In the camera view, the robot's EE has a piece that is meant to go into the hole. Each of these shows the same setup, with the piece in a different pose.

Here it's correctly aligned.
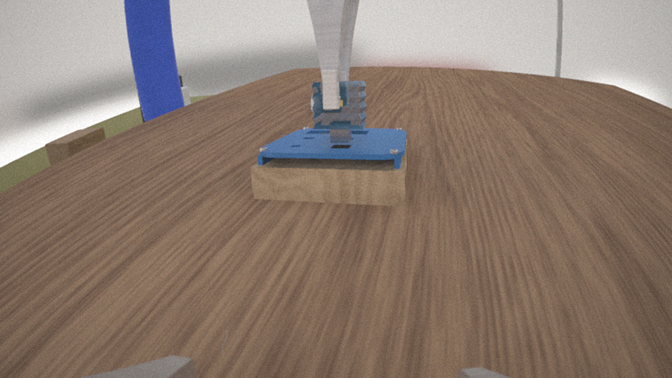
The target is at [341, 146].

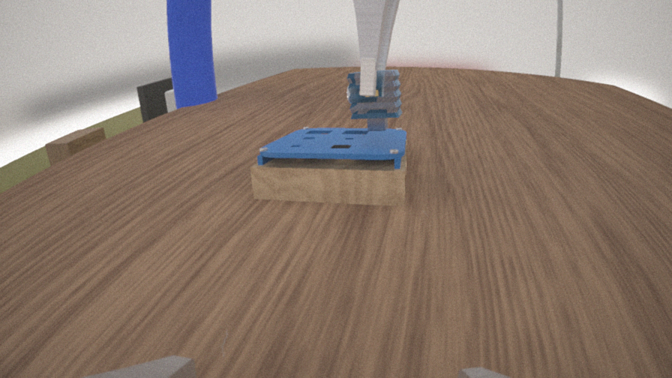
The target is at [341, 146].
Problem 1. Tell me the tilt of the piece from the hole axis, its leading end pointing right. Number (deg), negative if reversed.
4

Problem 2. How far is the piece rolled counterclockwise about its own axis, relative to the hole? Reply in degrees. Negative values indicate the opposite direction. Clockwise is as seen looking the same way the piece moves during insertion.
-5

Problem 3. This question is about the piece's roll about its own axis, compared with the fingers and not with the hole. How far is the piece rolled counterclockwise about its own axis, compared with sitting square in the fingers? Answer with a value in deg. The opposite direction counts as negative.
0

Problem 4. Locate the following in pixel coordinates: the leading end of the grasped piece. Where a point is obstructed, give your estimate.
[378, 129]

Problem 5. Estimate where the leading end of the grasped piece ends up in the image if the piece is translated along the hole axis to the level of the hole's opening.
[378, 143]

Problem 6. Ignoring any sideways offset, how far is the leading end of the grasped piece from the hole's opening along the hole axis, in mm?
8.5 mm

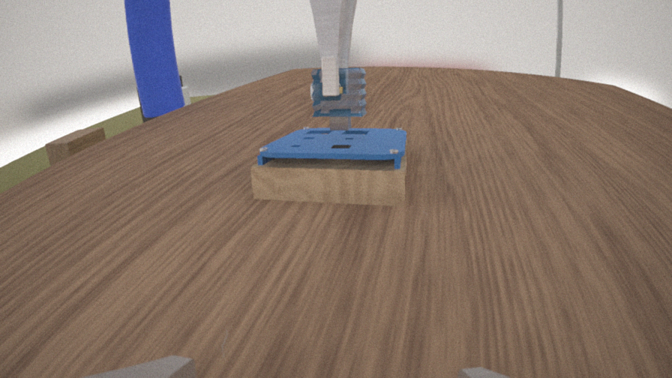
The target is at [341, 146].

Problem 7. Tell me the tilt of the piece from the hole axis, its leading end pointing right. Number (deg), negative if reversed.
0

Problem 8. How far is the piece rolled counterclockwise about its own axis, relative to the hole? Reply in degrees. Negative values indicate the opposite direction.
0

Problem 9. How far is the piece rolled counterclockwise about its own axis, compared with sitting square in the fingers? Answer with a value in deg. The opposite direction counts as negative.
0

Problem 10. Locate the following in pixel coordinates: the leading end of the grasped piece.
[340, 129]

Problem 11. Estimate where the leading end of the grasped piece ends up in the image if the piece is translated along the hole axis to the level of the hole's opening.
[341, 146]

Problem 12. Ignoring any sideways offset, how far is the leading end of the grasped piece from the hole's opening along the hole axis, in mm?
9.9 mm

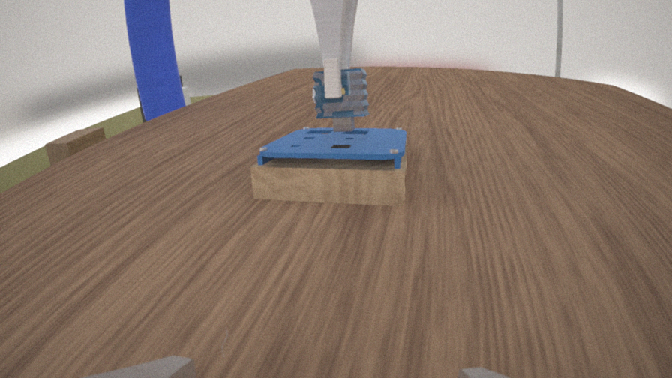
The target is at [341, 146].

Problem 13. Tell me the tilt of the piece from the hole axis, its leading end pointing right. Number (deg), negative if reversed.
3

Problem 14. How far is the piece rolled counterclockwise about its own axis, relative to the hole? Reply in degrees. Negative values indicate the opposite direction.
0

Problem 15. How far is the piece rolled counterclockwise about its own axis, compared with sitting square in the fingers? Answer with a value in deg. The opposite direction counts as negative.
0

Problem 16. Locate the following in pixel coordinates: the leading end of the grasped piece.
[344, 130]

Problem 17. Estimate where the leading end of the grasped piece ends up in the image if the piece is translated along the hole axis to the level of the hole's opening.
[344, 146]

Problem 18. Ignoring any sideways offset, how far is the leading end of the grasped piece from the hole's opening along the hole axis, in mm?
9.0 mm

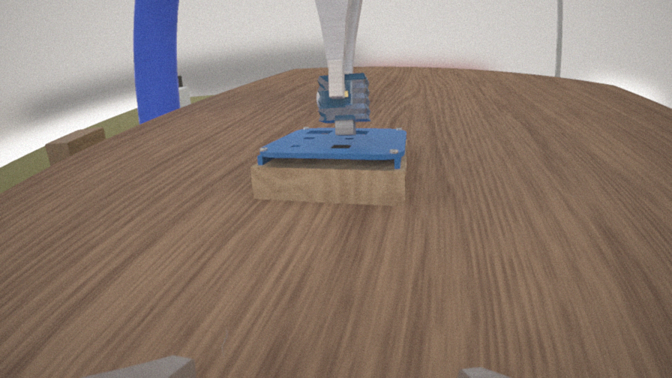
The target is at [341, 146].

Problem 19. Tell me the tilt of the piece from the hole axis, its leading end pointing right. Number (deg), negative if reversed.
0

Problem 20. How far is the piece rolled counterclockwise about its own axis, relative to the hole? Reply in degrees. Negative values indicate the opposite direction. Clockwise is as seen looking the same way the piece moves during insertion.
1

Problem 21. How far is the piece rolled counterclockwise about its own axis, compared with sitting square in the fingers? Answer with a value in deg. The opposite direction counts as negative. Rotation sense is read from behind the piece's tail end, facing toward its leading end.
0

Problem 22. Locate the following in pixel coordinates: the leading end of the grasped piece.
[345, 135]

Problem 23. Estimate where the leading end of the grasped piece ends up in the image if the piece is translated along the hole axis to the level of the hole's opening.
[346, 145]

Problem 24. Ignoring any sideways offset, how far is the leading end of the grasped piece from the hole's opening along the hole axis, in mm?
5.9 mm

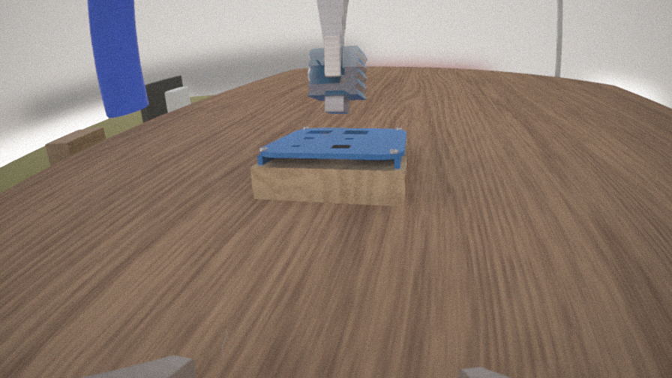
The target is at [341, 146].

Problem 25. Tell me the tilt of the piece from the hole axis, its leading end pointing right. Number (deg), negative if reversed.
-3

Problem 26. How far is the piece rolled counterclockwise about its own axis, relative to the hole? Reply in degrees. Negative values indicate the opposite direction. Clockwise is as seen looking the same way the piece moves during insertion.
-7

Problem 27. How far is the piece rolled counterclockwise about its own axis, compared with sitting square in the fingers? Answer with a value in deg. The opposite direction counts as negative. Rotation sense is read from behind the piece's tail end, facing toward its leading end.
-15

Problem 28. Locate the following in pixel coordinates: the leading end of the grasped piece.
[337, 112]

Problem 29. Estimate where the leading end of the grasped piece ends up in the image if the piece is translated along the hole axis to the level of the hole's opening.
[338, 150]

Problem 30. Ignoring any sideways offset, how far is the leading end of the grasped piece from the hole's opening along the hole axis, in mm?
20.1 mm

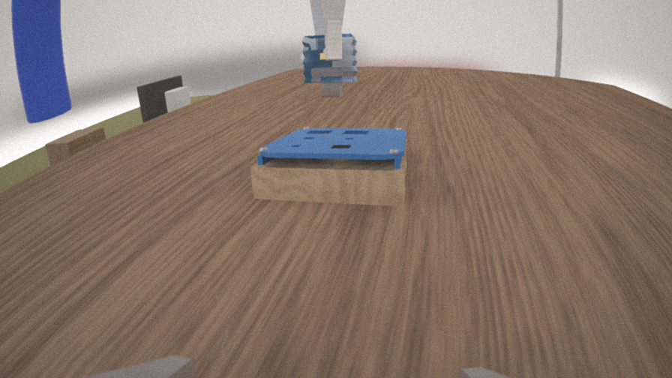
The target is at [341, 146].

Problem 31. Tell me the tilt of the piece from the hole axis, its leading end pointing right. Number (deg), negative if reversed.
0

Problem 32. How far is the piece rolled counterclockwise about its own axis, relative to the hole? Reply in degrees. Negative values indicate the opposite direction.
2

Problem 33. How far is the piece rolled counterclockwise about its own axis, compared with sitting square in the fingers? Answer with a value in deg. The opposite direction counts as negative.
-22

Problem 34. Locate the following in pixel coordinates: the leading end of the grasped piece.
[332, 96]

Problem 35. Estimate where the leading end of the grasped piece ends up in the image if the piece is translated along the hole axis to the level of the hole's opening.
[333, 146]

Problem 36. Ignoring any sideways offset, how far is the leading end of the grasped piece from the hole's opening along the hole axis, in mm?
28.4 mm

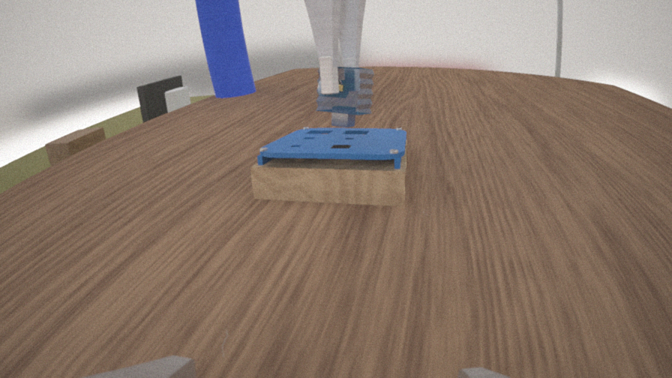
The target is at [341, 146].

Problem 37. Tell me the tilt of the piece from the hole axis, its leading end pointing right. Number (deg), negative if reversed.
-5

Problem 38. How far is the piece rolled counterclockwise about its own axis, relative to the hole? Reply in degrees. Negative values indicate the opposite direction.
-16

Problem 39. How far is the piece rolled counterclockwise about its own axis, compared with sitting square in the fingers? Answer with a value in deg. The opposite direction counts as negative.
0

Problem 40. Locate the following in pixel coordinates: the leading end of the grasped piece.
[343, 125]

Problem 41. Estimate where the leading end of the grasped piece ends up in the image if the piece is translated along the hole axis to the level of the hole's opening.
[343, 144]

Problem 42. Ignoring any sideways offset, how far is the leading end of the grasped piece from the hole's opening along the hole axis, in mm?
10.8 mm
